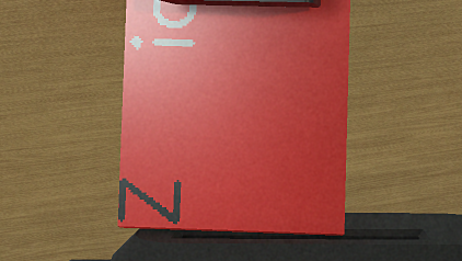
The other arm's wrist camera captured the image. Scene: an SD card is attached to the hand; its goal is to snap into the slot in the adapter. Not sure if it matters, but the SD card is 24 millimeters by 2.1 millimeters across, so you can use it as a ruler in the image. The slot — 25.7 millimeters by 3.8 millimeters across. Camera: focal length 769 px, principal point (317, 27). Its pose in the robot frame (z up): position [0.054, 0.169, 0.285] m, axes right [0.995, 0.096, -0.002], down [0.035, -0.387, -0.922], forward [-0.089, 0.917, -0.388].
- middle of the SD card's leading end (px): (231, 229)
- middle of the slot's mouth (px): (301, 233)
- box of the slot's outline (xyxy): [177, 229, 423, 238]
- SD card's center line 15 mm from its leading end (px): (236, 88)
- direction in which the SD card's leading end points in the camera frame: [-0.03, 1.00, -0.05]
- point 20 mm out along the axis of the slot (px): (302, 46)
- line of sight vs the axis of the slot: 78°
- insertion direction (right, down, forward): [-0.01, 1.00, -0.05]
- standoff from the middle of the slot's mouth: 0 mm
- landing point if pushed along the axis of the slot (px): (231, 233)
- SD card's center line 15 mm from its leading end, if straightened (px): (233, 88)
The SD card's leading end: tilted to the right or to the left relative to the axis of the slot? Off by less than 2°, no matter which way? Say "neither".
neither
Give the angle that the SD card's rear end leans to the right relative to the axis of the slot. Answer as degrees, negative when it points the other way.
1
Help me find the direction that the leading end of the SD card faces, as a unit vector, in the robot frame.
[0.01, -0.43, -0.90]
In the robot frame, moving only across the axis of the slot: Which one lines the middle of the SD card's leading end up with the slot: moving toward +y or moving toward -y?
+y
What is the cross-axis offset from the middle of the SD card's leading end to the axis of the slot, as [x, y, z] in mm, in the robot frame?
[7.4, 0.8, -0.1]
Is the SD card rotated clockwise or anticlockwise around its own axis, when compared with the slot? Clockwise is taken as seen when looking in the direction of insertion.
clockwise
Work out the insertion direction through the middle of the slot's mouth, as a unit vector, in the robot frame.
[0.03, -0.43, -0.90]
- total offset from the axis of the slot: 7 mm
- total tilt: 1°
